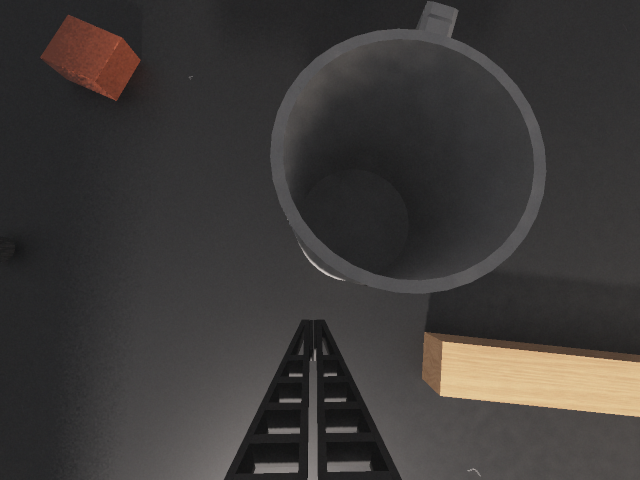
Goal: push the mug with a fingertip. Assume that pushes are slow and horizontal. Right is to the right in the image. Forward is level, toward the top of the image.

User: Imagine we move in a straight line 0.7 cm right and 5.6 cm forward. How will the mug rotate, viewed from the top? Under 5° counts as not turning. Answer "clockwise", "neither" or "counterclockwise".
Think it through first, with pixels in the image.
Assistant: The push goes from (313, 325) to (329, 200).
In the image, it goes mostly up.
The center of mass is at (370, 194). Projected to the push's height, it's at (375, 187).
The push's line passes left of the center of mass.
Pushing up, left of the center of mass, turns it clockwise.
Answer: clockwise

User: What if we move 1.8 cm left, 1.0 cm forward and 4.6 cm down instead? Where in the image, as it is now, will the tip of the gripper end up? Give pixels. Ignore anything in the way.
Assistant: (284, 293)

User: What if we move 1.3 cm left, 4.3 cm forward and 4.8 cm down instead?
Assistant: (293, 240)

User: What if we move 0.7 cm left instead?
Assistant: (298, 325)
